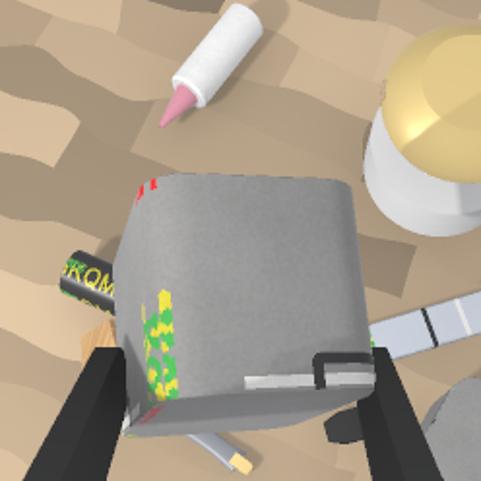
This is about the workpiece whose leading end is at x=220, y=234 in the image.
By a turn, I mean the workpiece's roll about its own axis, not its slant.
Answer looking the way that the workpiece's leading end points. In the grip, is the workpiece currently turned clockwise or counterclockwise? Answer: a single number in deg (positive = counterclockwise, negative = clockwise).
-17
